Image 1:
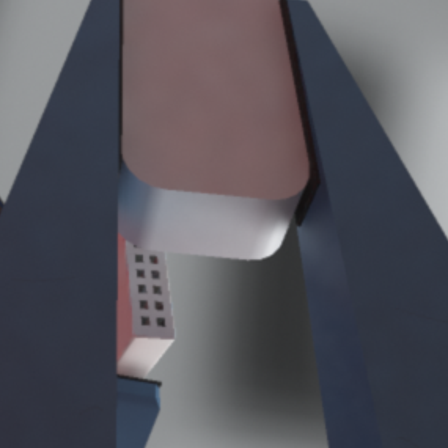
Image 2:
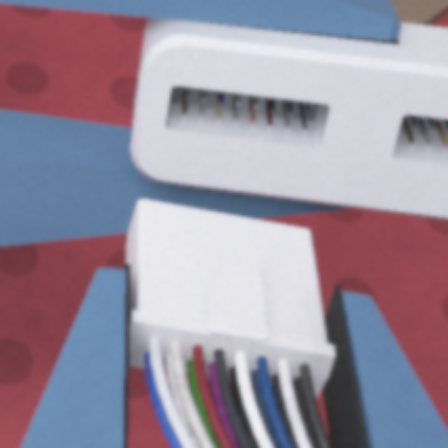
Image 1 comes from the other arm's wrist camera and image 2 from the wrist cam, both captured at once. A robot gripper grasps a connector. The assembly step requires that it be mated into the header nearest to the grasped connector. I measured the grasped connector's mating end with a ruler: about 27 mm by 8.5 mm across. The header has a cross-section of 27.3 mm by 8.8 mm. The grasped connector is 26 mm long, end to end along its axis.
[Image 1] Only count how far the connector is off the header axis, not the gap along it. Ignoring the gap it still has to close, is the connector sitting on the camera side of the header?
Yes
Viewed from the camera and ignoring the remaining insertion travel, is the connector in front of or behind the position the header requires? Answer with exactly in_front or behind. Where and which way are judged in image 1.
in_front
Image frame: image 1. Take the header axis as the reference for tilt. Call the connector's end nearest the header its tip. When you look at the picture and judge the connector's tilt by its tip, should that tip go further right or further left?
The tip should go further left.
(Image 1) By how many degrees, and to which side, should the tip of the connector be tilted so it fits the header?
10° to the left
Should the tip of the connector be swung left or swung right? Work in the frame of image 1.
It should be swung left.
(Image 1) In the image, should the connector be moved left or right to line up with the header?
Right
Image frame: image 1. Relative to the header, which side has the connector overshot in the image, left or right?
Left
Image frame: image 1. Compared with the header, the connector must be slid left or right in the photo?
Right
